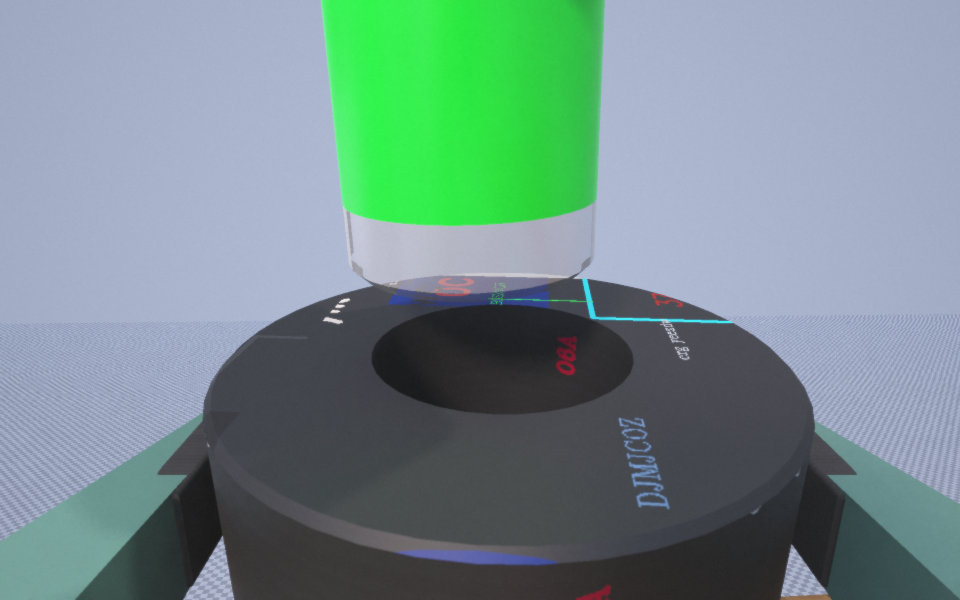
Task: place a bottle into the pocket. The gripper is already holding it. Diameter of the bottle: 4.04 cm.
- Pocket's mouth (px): (501, 348)
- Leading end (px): (472, 263)
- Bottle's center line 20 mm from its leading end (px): (468, 141)
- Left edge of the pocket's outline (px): (373, 348)
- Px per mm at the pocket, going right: 6.1
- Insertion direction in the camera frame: [0.00, 0.94, 0.34]
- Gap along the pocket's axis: 12.4 mm
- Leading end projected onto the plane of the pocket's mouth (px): (472, 331)

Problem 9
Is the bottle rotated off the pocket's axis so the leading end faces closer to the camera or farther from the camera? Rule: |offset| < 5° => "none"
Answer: none

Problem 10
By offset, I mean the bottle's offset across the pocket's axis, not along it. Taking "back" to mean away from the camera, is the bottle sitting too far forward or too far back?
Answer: too far back

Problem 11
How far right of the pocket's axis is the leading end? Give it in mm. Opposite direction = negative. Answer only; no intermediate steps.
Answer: -4.9

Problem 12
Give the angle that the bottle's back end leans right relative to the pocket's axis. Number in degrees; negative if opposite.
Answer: -1
